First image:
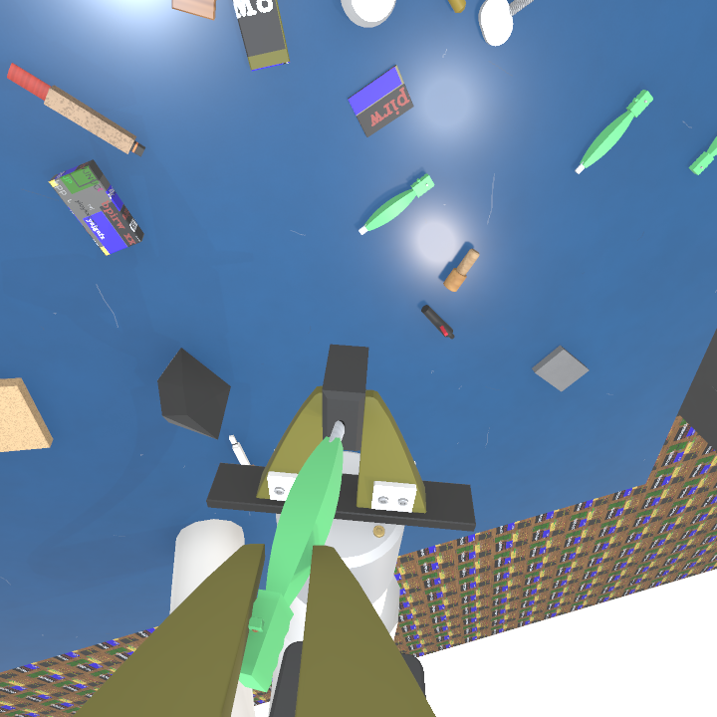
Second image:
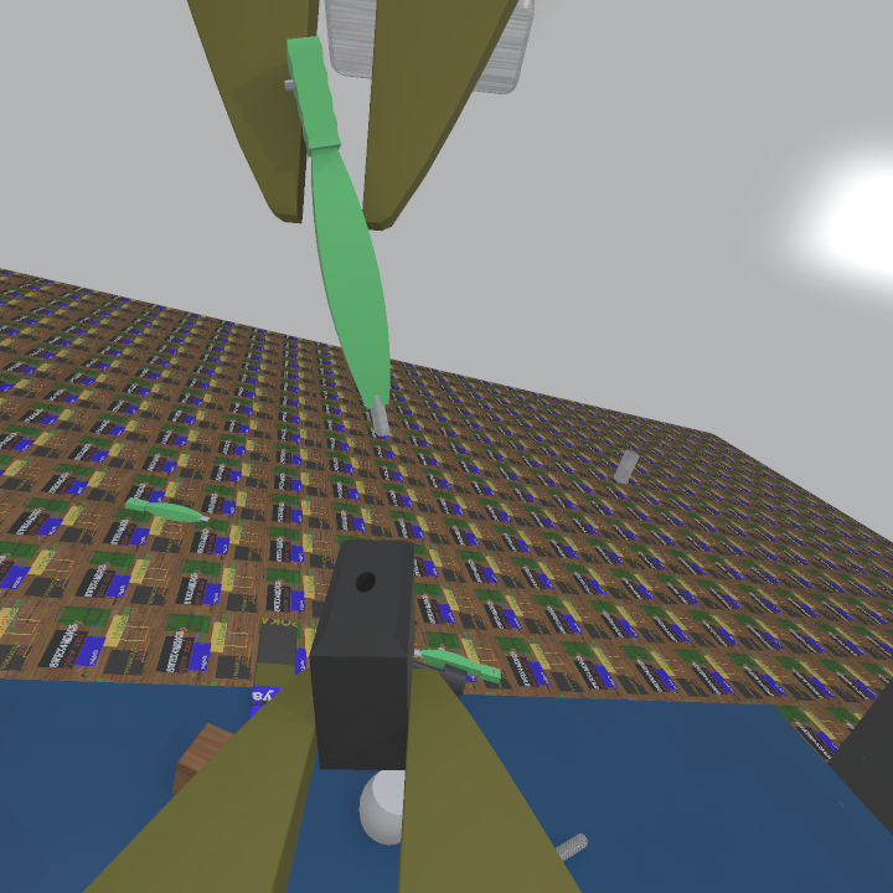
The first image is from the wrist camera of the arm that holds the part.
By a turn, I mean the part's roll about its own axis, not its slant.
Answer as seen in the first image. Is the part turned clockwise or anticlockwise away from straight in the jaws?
Anticlockwise
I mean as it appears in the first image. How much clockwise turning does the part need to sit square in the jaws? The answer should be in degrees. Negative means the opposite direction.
14
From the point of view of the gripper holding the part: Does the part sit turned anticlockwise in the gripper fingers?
Yes
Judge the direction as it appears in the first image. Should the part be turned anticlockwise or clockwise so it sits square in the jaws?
Clockwise
